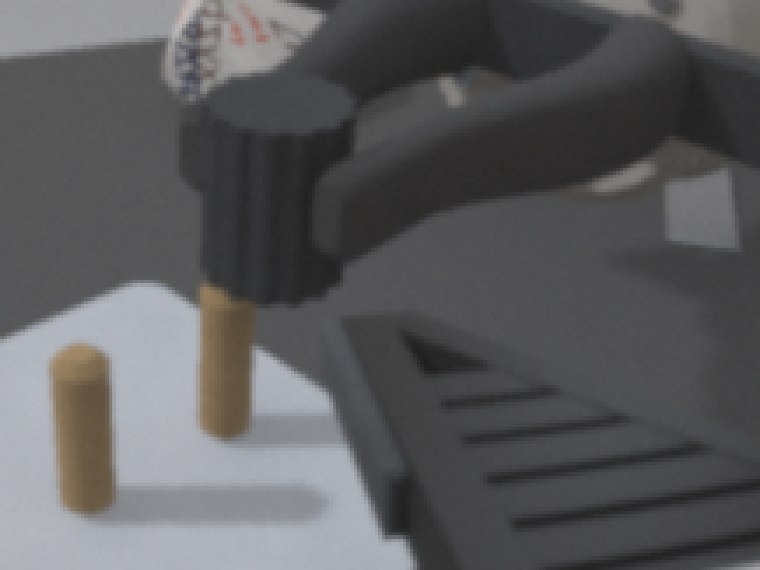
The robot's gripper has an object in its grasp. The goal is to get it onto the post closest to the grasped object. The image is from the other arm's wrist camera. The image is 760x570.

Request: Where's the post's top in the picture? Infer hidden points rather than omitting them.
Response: (228, 283)
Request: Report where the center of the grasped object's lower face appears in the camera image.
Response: (272, 267)
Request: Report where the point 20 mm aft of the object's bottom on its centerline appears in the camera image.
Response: (279, 124)
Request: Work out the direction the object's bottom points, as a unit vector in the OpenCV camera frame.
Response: [-0.01, 0.89, 0.46]
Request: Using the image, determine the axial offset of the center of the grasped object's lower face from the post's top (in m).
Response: 0.002 m
